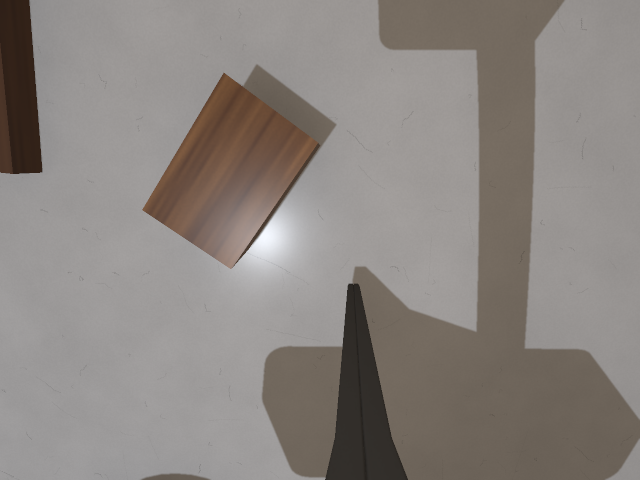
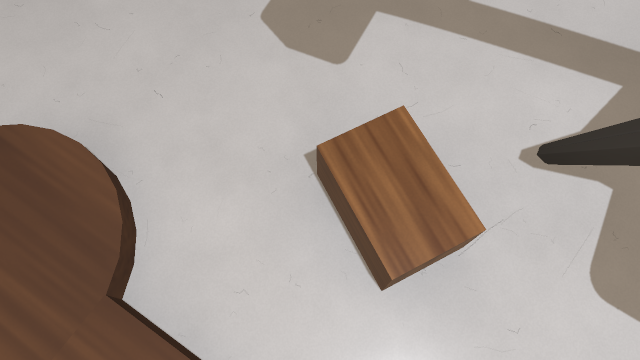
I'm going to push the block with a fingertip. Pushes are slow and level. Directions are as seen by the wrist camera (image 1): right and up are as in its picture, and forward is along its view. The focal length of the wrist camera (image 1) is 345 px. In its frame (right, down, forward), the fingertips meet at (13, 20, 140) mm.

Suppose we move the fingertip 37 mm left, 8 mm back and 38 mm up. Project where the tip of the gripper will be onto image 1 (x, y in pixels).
(258, 191)

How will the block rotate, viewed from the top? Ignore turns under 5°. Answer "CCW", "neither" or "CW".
neither
